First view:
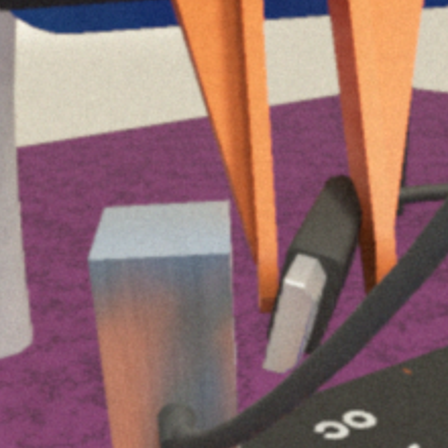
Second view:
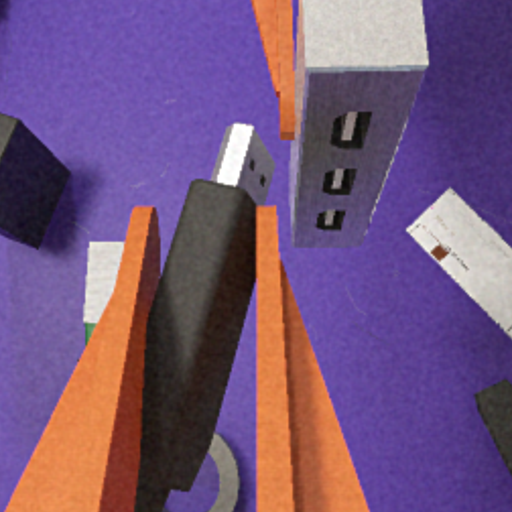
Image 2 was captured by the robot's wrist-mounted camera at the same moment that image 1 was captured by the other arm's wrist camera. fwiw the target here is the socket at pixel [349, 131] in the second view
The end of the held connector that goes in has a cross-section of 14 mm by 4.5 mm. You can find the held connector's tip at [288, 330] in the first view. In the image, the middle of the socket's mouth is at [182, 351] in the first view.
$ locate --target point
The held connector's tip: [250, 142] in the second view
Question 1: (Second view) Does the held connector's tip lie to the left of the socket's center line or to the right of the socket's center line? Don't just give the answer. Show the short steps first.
Tip at [250, 142], socket at [349, 131]
Gap along the axis ≈ 2.0 mm
Pushed straight in, it lands at [250, 129]
Its miss has a component of 98.9 px to the left
Scale that way ≈ 6.99 px/mm
Offset = 98.9 / 6.99 = 14.1 mm
Answer: left
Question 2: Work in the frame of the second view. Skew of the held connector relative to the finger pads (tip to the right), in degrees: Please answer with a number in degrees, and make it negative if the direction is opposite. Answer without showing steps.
16
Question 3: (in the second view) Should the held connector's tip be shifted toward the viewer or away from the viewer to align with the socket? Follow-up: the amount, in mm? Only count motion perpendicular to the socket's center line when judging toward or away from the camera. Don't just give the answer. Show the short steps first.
The second view: tip at [250, 142], socket at [349, 131]
The first view: tip at [288, 330], socket at [182, 351]
Let g be the gap along the axis, d the offset away from the second view's camera, and s the offset to the right in the second view
s ≈ -14.2 mm
In the second view it looks 0.8 mm out along the axis: 0.93 g + 0.36 d + 0.02 s = 0.8
In the first view it looks 3.8 mm out along the axis: 0.5 g - 0.86 d - 0.08 s = 3.8
Solving: g = 1.9 mm, d = -2.0 mm
Answer: 2.0 mm away
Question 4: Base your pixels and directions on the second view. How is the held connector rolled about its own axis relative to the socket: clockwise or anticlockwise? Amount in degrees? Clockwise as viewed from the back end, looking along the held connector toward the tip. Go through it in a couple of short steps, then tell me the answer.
Across its tip, its midline runs from [236, 139] to [265, 144]
Matched to the socket, that would run from [235, 138] to [265, 146]
So it's rolled about 13° anticlockwise
Answer: 13° anticlockwise
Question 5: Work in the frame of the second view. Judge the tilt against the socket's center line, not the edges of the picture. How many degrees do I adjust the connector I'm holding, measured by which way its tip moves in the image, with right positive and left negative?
-16°
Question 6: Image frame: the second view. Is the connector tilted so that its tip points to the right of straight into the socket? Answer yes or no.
yes
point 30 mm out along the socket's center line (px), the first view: [189, 259]
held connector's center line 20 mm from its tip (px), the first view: [317, 271]
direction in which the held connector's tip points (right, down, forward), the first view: [-0.33, 0.49, -0.81]
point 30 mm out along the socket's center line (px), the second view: [363, 350]
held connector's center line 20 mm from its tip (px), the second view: [210, 279]
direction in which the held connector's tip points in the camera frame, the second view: [0.29, -0.87, 0.40]
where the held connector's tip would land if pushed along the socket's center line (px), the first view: [289, 338]
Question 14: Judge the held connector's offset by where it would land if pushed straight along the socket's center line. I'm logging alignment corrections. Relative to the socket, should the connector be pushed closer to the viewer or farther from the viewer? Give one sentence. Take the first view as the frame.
It should be pushed farther from the viewer.
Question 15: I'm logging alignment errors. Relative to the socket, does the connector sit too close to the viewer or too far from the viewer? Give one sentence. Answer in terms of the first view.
It sits too close to the viewer.
